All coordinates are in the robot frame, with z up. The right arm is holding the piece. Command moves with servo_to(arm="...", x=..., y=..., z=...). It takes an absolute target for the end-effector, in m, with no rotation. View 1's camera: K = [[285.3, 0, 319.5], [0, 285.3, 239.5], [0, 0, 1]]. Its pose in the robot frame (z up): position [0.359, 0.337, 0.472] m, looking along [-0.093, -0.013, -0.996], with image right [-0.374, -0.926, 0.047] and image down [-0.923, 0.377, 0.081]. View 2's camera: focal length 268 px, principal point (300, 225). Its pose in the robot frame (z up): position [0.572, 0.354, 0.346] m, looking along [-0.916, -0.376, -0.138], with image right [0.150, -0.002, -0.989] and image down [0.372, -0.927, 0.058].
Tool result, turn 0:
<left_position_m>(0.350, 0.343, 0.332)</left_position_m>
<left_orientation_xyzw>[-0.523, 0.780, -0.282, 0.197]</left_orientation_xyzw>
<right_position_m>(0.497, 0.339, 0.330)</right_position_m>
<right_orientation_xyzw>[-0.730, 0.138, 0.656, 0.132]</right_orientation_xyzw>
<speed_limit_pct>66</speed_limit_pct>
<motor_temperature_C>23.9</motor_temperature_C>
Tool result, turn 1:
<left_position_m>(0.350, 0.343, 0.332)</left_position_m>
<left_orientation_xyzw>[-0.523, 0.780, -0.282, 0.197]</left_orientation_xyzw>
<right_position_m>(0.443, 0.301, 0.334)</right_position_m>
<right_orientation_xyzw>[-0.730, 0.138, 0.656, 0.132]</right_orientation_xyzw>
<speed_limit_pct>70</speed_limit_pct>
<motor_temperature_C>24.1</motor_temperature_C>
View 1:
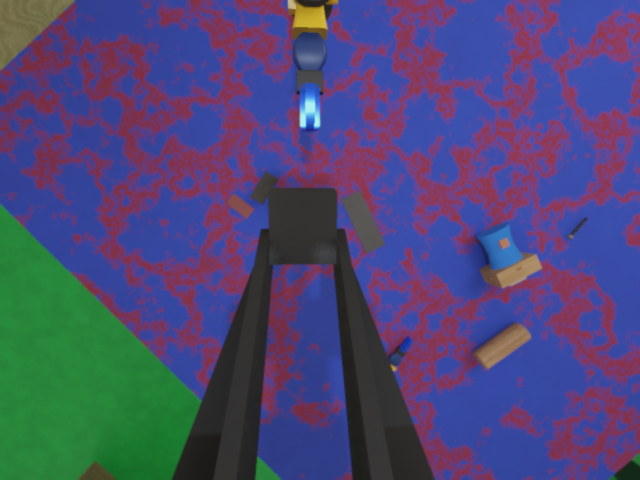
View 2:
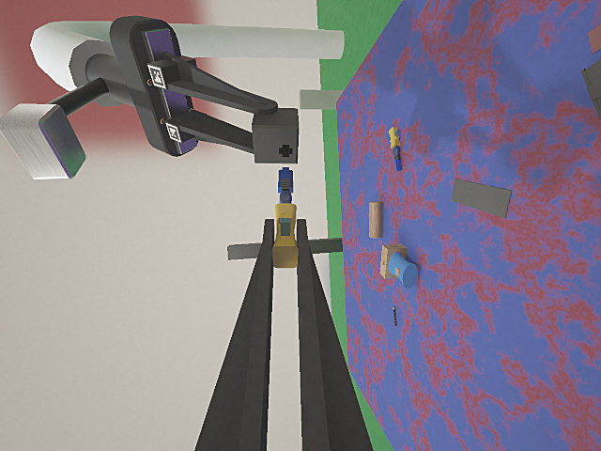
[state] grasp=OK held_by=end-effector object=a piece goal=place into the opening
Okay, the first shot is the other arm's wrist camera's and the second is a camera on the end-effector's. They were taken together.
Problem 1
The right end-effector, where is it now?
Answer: (0.443, 0.301, 0.334)

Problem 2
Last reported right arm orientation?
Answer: [-0.730, 0.138, 0.656, 0.132]

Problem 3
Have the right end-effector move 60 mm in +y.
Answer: servo_to(arm="right", x=0.443, y=0.361, z=0.334)

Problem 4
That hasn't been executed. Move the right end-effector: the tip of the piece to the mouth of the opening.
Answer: servo_to(arm="right", x=0.418, y=0.311, z=0.331)
